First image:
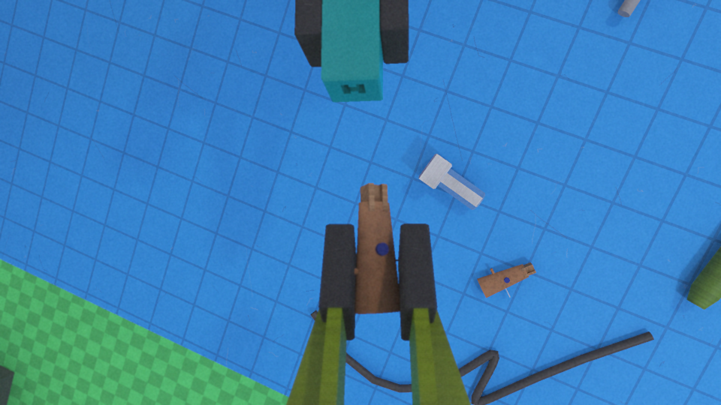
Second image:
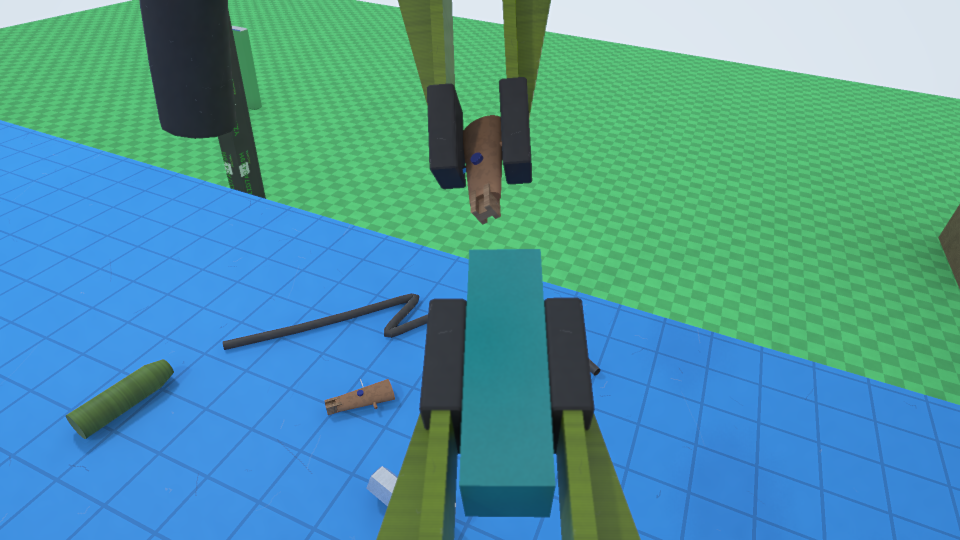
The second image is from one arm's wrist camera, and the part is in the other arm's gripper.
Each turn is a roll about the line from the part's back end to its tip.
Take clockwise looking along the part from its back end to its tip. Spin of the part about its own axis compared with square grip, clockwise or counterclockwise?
Clockwise

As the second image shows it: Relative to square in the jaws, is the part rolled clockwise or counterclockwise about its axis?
Counterclockwise

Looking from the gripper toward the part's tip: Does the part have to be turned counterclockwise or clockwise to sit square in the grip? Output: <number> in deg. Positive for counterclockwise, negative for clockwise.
+26

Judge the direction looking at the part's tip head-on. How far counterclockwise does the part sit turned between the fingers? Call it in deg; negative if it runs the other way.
+26
